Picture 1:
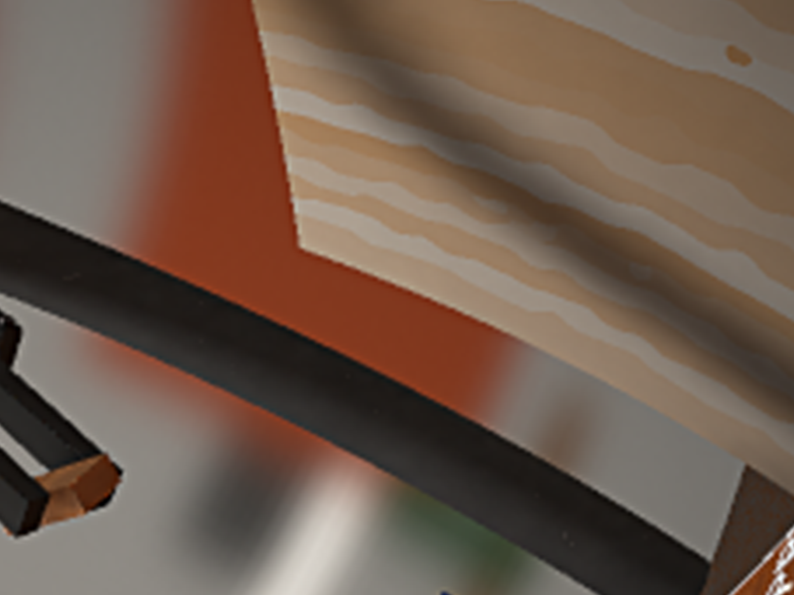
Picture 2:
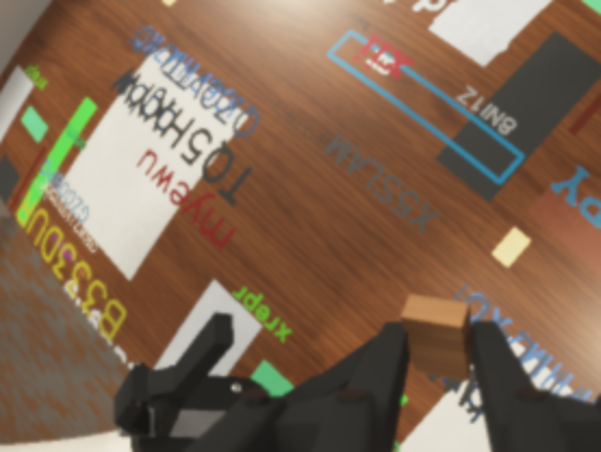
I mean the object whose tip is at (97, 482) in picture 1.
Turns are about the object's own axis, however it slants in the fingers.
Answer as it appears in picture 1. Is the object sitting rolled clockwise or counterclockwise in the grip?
Counterclockwise
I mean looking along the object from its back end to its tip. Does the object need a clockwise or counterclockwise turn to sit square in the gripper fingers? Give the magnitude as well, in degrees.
16° counterclockwise
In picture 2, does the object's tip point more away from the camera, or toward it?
Away
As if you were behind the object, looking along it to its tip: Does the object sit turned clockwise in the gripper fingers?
Yes
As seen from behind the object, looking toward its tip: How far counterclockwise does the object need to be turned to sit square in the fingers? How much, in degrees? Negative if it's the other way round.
+16
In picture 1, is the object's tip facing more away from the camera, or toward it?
Toward
